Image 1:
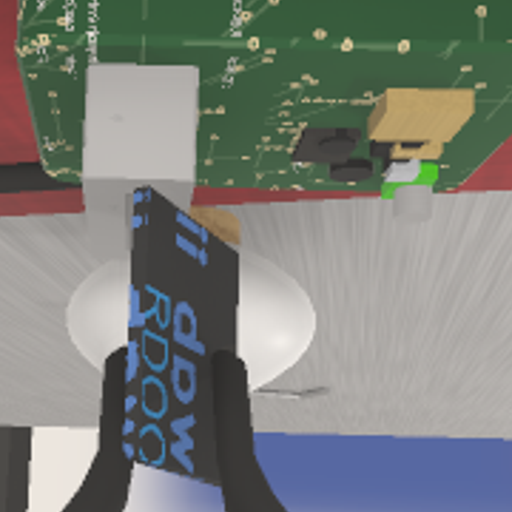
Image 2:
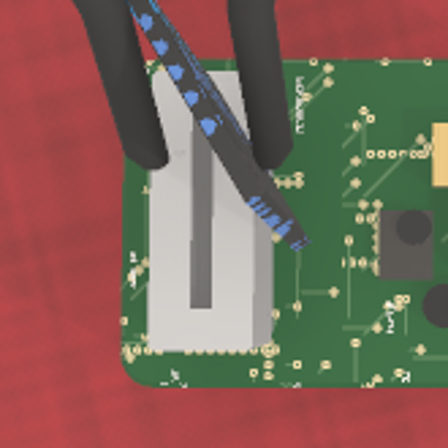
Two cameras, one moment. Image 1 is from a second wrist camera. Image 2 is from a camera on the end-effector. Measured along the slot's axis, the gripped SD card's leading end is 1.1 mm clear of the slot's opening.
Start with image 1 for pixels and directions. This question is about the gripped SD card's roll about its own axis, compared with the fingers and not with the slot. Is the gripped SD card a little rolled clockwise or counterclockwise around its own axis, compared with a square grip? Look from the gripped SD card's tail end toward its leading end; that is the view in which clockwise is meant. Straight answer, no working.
Counterclockwise

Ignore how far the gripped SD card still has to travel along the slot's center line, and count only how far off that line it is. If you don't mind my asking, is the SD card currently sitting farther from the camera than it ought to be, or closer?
closer

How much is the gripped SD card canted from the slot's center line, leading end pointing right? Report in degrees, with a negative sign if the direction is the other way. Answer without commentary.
0

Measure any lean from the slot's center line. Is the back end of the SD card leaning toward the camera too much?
Yes

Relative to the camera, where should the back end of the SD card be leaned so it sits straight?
Away from the camera

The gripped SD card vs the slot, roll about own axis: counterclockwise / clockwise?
Counterclockwise

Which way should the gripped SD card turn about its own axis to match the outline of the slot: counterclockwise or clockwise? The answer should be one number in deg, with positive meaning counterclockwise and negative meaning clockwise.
-32

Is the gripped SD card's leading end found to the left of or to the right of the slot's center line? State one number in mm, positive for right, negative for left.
6.9

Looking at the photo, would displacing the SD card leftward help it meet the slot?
Yes
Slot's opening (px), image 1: [136, 225]
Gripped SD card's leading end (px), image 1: [190, 222]
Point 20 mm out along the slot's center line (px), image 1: [129, 374]
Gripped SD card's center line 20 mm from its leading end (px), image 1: [186, 376]
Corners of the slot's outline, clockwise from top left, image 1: [126, 193], [148, 194], [144, 251], [126, 250]
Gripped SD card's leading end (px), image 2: [254, 165]
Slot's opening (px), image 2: [201, 209]
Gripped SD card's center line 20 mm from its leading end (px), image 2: [218, 121]
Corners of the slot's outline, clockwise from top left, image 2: [192, 111], [213, 111], [211, 308], [189, 308]
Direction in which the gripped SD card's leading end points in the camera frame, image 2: [-0.01, 0.14, 0.99]
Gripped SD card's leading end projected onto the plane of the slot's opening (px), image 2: [256, 166]
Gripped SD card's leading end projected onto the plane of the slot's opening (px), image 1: [190, 214]
